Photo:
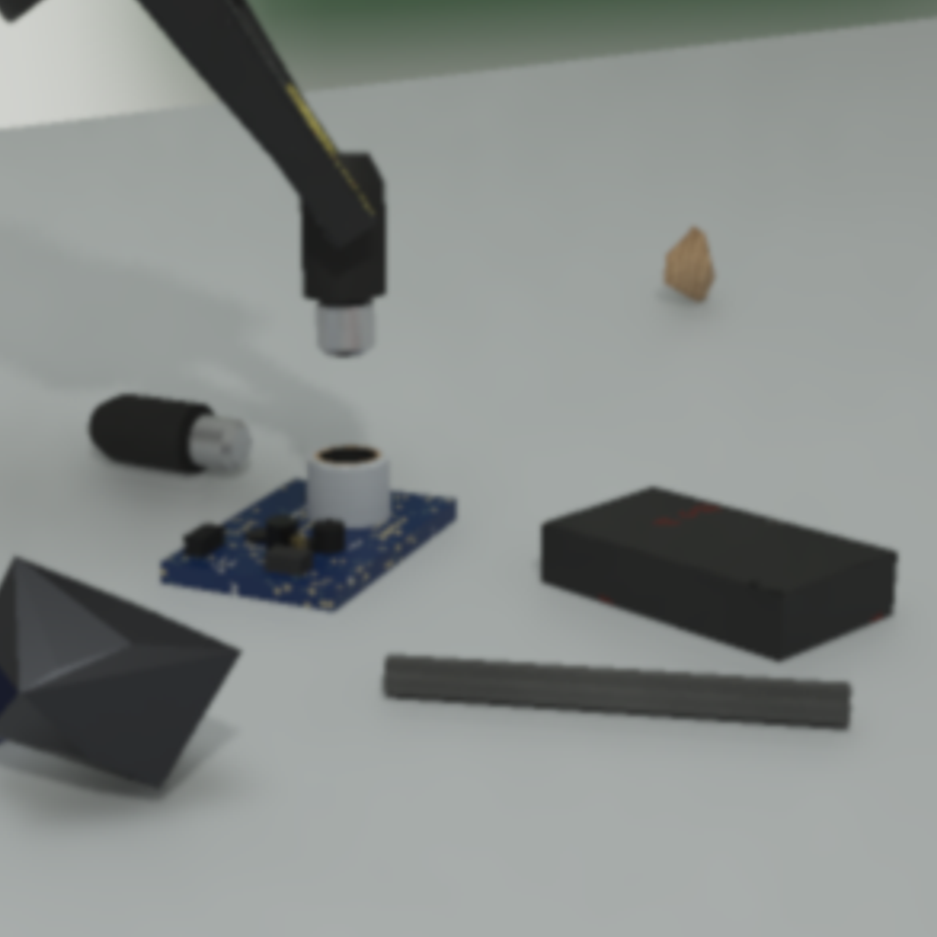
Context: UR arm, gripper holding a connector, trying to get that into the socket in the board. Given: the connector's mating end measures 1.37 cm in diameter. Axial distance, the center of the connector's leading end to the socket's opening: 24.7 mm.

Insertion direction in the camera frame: [0.08, 0.94, 0.32]
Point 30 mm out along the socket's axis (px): (345,332)
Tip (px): (346,353)
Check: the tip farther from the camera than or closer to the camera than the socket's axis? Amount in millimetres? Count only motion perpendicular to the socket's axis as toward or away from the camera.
Hard to tell from this view: probably between 8.0 mm closer and 3.0 mm farther. A closer look or another angle would help.
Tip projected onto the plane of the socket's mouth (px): (347,454)
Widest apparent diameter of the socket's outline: 60 px
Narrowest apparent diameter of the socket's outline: 17 px
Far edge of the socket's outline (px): (347,446)
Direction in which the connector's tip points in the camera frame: [0.07, 0.96, 0.28]
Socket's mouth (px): (348,455)
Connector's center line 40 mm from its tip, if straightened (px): (342,182)
